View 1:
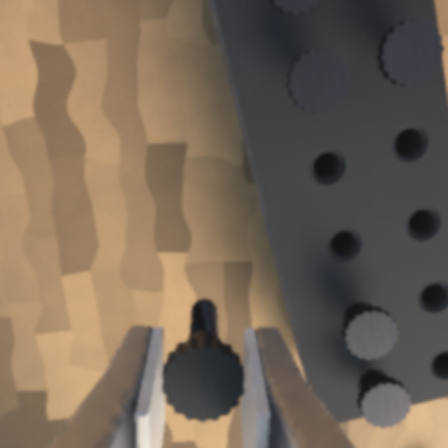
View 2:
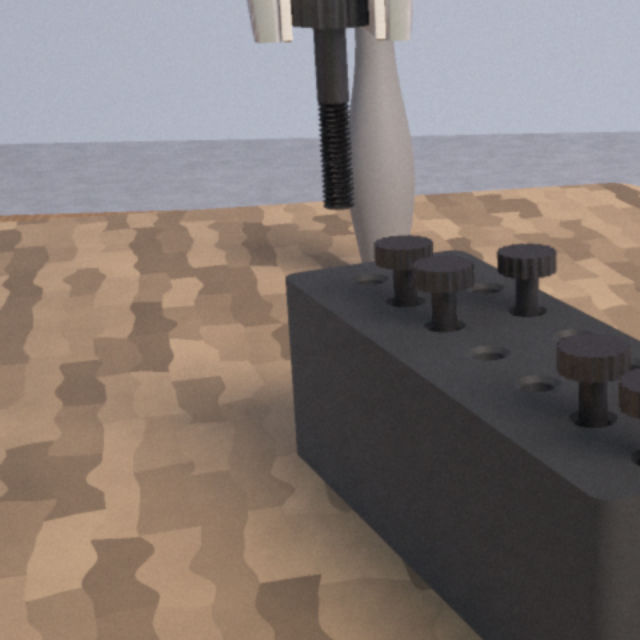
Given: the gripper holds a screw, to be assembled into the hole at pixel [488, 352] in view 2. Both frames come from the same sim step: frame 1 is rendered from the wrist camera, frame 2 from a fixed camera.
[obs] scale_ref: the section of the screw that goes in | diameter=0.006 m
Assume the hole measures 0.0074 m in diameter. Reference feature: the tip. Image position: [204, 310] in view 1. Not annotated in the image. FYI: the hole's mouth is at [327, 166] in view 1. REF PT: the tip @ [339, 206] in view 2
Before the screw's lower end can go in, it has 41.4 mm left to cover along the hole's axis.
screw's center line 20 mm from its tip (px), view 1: [203, 343]
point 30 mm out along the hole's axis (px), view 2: [485, 222]
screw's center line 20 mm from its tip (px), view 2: [333, 100]
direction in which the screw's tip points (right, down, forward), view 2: [-0.02, 0.95, 0.30]
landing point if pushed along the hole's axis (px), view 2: [350, 411]
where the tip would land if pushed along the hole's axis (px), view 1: [204, 262]
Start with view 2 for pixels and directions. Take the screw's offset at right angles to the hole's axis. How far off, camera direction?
30.9 mm too close to the camera.
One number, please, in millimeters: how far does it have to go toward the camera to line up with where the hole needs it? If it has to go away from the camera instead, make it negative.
-30.9 mm
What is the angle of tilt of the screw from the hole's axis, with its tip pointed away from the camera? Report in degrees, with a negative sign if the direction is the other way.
0
